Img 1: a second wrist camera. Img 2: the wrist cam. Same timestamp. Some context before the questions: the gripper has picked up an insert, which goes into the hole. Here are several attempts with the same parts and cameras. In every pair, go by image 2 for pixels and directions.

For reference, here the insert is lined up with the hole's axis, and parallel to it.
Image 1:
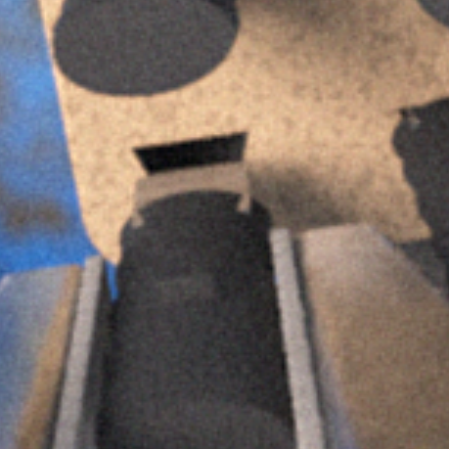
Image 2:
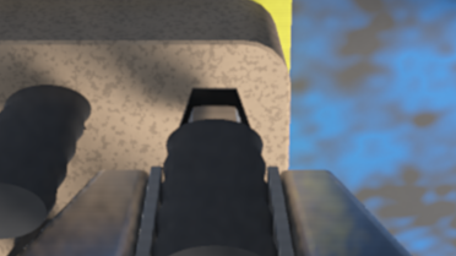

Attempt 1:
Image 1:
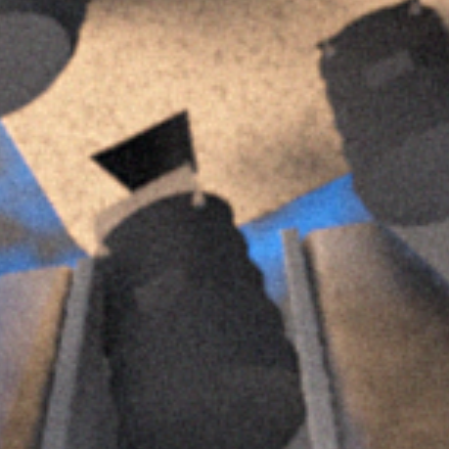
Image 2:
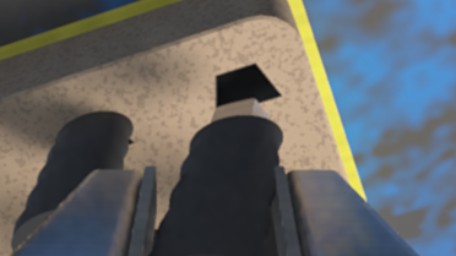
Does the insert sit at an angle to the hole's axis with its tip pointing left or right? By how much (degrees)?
Right, 9.0 degrees

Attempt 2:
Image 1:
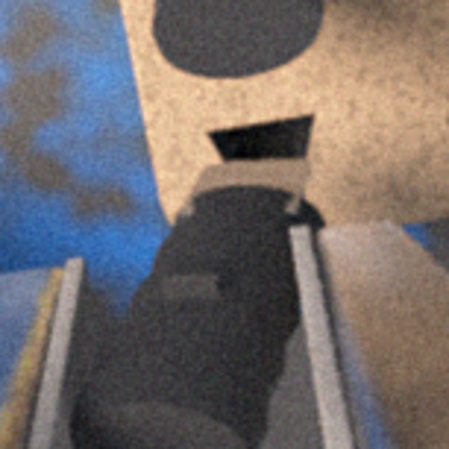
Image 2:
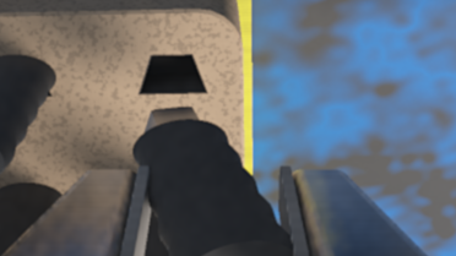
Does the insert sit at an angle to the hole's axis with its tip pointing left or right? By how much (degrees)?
Left, 14.1 degrees

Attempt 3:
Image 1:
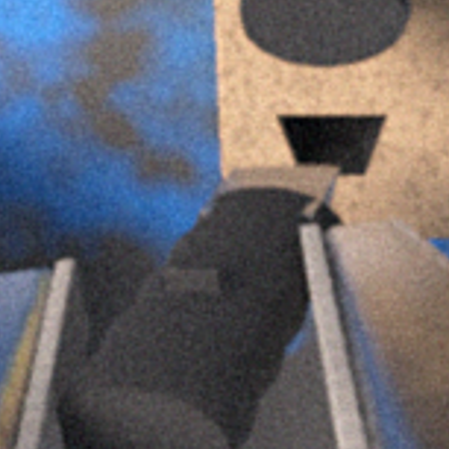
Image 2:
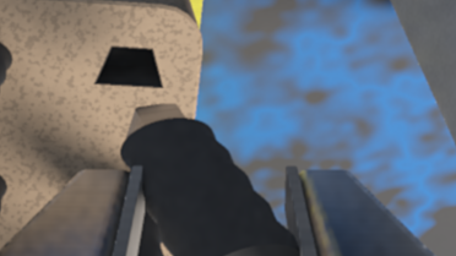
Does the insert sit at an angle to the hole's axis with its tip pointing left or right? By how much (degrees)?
Left, 12.9 degrees
